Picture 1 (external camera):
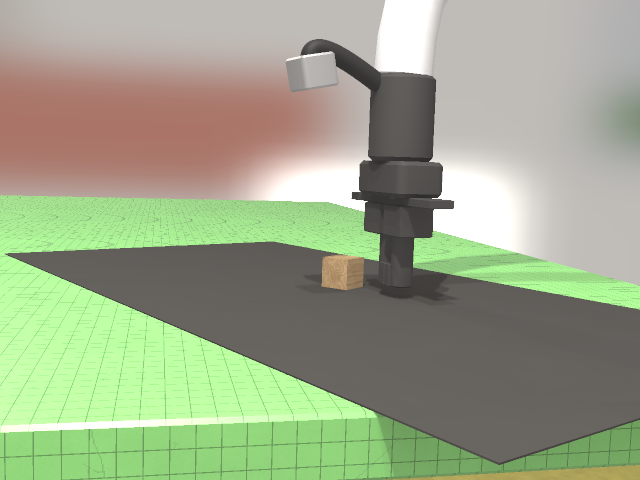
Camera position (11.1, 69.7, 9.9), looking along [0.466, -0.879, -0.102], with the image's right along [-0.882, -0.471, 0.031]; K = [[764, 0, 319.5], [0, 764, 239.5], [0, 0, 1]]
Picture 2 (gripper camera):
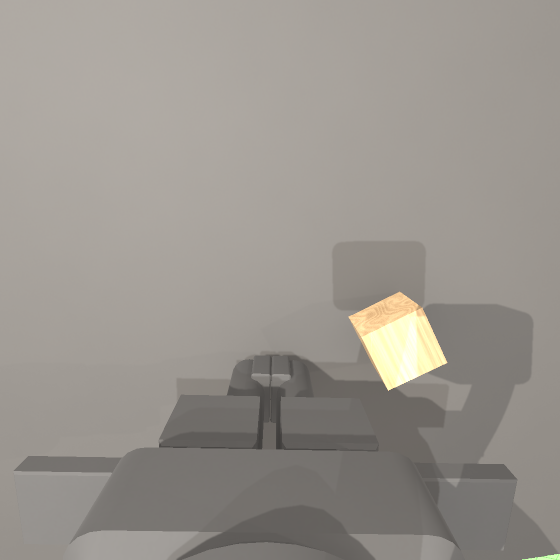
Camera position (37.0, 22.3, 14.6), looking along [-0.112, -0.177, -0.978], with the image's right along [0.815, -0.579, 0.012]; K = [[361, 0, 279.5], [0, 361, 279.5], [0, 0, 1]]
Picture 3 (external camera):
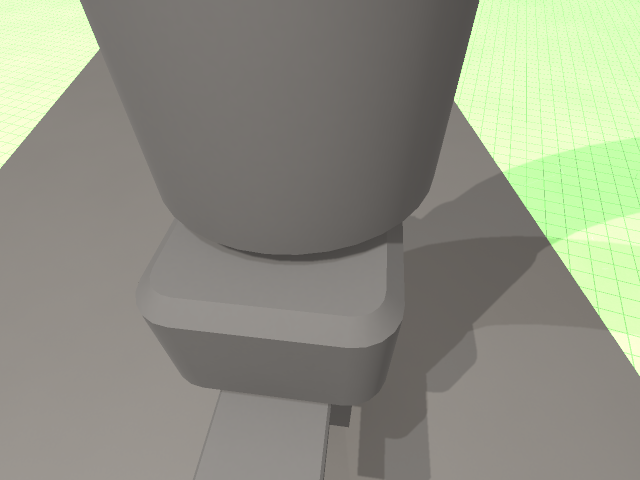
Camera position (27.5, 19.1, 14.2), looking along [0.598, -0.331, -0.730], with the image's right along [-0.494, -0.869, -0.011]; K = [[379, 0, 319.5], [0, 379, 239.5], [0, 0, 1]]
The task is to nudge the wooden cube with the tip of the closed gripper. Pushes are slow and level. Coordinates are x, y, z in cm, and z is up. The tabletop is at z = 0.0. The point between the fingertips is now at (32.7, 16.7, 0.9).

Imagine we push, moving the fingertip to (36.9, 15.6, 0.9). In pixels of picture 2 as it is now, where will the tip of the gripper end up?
(370, 342)

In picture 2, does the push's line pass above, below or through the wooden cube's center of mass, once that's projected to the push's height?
Through it

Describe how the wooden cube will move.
It slides along with almost no turn.

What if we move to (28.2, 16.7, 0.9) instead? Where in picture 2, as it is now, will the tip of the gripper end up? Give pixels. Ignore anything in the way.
(185, 434)
